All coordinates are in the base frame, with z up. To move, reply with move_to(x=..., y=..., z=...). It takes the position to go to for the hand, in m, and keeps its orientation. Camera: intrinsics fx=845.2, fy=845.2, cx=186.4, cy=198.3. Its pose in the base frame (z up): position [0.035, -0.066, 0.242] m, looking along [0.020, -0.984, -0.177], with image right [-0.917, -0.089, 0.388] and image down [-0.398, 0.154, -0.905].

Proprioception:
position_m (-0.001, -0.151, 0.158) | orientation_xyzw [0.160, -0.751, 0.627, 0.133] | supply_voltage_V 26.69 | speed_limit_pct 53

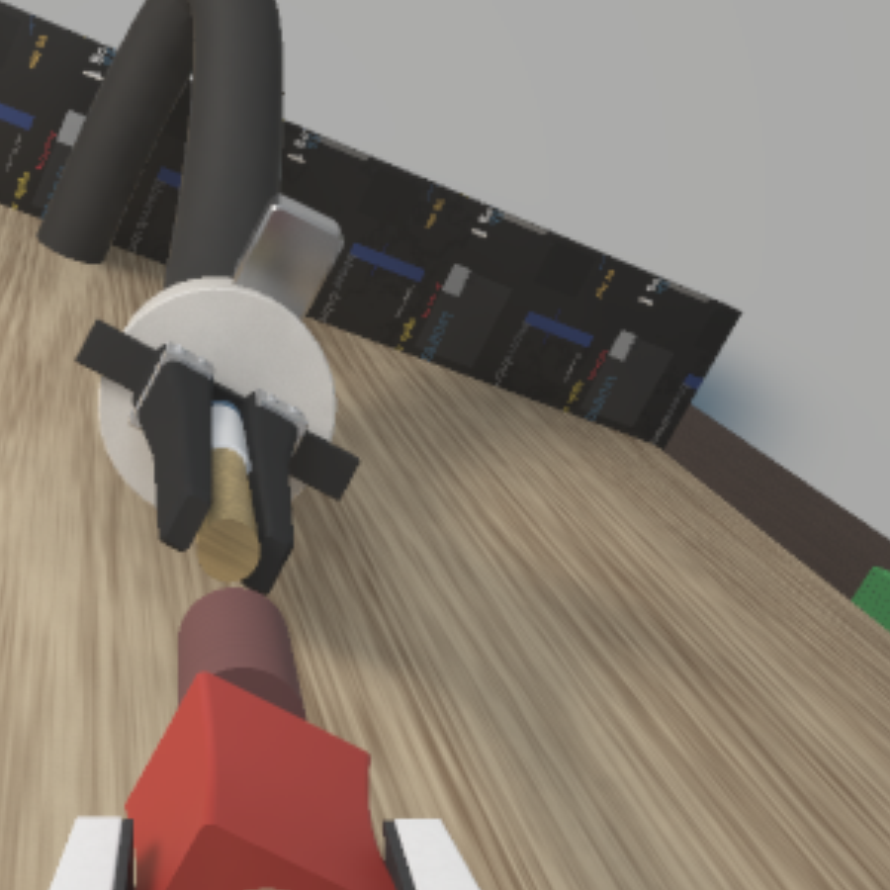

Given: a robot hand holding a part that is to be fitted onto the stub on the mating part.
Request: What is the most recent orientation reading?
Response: [0.160, -0.751, 0.627, 0.133]
